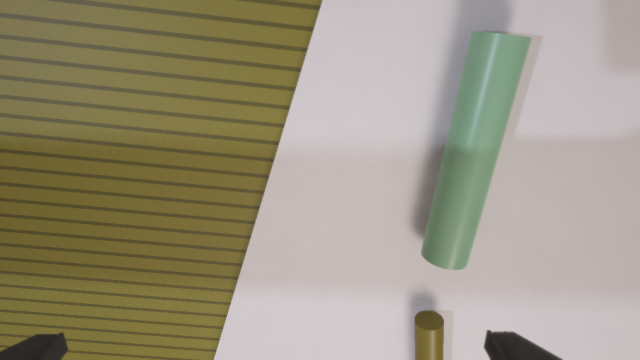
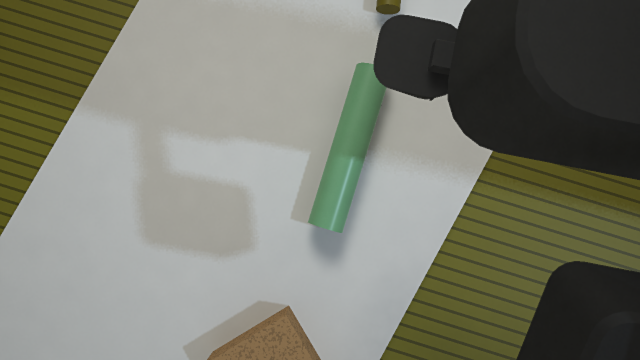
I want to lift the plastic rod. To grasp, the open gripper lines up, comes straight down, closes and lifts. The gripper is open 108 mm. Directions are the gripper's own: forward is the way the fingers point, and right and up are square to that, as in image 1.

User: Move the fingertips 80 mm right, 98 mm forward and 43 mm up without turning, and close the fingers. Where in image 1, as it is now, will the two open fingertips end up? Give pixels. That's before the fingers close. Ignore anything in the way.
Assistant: (350, 103) and (588, 103)

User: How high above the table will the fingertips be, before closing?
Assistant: 9 mm

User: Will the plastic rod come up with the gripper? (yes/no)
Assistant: yes
